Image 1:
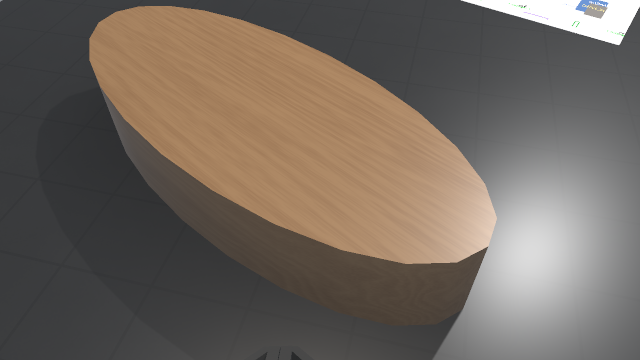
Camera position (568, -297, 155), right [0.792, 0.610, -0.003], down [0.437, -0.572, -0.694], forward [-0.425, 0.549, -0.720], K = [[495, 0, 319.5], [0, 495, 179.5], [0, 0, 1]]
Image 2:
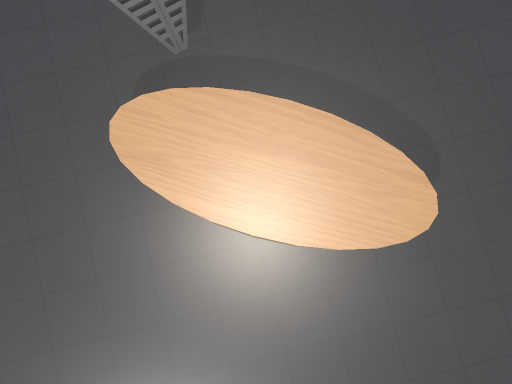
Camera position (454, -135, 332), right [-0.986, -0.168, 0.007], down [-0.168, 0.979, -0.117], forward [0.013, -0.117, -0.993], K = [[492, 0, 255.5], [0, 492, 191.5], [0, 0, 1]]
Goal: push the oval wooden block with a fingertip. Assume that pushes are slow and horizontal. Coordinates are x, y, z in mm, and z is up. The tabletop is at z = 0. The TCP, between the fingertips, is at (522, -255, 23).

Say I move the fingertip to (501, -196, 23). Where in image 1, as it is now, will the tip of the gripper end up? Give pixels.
(342, 194)

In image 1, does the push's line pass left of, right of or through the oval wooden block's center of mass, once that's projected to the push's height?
Right of it

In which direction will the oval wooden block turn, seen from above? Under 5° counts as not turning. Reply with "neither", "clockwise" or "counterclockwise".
counterclockwise

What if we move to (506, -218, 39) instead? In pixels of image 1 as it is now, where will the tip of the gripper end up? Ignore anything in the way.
(316, 206)

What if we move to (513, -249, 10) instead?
(275, 340)
